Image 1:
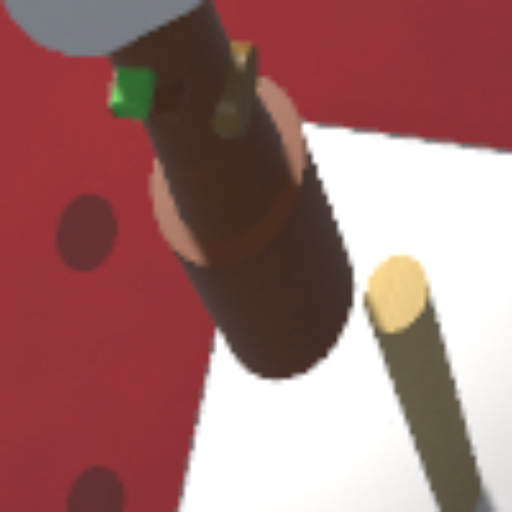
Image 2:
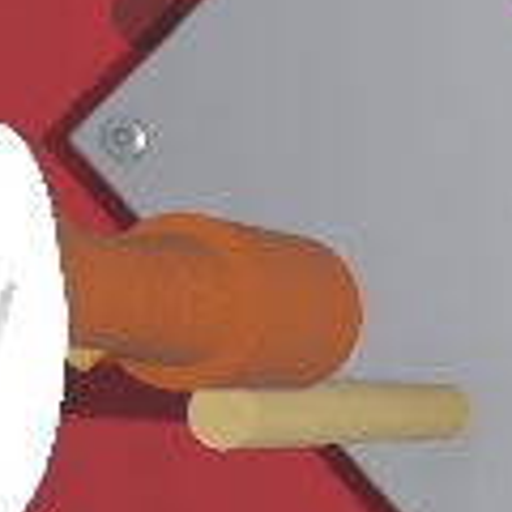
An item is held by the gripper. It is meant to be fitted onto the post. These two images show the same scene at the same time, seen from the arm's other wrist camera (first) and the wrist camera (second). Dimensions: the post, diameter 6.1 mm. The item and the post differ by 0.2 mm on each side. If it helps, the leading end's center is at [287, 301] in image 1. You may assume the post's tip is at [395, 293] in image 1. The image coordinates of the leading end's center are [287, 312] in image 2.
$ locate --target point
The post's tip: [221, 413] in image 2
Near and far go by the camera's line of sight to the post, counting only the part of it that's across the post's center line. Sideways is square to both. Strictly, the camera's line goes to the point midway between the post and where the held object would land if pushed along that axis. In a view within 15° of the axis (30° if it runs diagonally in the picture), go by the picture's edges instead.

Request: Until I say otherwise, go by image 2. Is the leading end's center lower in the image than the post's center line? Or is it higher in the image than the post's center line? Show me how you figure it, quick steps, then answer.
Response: Leading end at [287, 312], post at [221, 413]
Gap along the axis ≈ 0.4 mm
Pushed straight on, it lands at [289, 313]
Its miss has a component of 103.5 px up in the image
Scale that way ≈ 11.8 px/mm
Offset = 103.5 / 11.8 = 8.8 mm
Final answer: higher

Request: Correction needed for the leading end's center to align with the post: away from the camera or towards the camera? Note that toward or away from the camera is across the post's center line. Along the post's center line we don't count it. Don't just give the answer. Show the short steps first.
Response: Image 2: leading end at [287, 312], post at [221, 413]
Image 1: leading end at [287, 301], post at [395, 293]
Let g be the gap along the axis, d the offset away from image 2's camera, and s the offset downward in image 2
s ≈ -8.8 mm
In image 2 it looks -5.5 mm out along the axis: 0.39 g + 0.92 d + 0.05 s = -5.5
In image 1 it looks 4.3 mm out along the axis: 0.37 g - 0.92 d + 0.13 s = 4.3
Solving: g = 0.5 mm, d = -5.7 mm
Final answer: away

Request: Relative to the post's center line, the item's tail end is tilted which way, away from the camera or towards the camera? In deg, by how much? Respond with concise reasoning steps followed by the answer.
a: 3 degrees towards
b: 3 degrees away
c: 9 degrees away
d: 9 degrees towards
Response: If it were straight, the item would be seen about 22° from end-on
It's seen about 19° from end-on
Its tail end leans 22 - 19 = 3° towards the camera, so its leading end points away from the camera
Final answer: a
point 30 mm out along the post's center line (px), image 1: [344, 131]
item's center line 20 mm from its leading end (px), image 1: [238, 194]
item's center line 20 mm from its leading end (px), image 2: [198, 303]
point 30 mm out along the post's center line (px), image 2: [55, 414]
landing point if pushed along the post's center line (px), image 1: [288, 303]

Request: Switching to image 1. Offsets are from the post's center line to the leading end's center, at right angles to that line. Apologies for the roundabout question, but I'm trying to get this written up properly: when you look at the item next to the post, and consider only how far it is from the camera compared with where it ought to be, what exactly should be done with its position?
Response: Move it closer to the camera

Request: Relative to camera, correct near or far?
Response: Near

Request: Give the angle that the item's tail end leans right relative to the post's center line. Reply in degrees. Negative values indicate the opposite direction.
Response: 0
